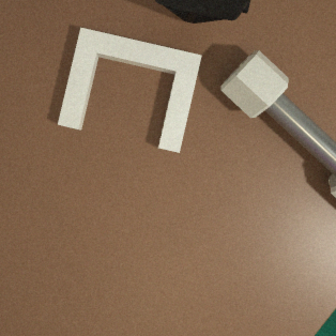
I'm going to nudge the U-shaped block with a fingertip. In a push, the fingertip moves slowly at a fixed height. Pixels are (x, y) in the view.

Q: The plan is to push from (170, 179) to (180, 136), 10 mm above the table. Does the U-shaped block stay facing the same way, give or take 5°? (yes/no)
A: no
